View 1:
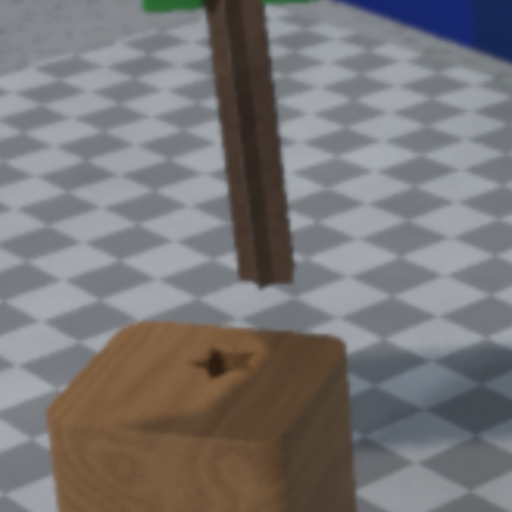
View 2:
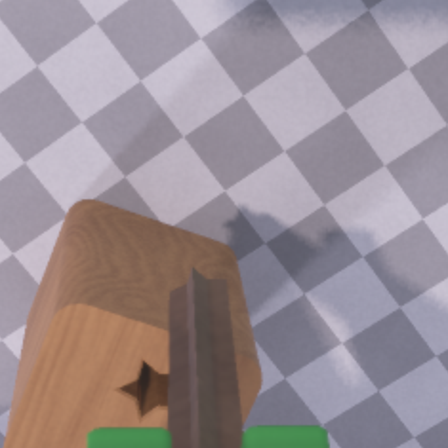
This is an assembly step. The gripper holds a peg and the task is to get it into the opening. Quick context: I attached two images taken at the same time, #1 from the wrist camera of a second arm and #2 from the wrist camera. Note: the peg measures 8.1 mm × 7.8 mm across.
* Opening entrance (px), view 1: (225, 360)
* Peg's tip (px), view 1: (269, 278)
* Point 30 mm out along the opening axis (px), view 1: (207, 146)
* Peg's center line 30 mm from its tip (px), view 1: (245, 71)
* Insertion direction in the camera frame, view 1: [0.04, 0.93, 0.36]
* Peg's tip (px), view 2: (200, 293)
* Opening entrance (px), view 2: (153, 391)
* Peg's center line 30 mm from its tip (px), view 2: (206, 408)
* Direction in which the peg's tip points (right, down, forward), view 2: [0.05, -0.28, 0.96]
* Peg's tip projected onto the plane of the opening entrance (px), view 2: (198, 282)
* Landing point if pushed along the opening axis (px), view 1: (271, 301)
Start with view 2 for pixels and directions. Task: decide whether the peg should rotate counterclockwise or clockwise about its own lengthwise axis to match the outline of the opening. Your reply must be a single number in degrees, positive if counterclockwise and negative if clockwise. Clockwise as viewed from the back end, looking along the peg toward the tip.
1
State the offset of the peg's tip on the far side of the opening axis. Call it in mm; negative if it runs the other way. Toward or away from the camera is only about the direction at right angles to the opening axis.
-17.1
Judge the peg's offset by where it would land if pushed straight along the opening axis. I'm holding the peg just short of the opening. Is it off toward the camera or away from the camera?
It's off toward the camera.
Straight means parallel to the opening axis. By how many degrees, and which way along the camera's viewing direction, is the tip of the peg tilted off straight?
2° away from the camera
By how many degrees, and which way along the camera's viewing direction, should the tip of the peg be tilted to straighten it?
2° toward the camera
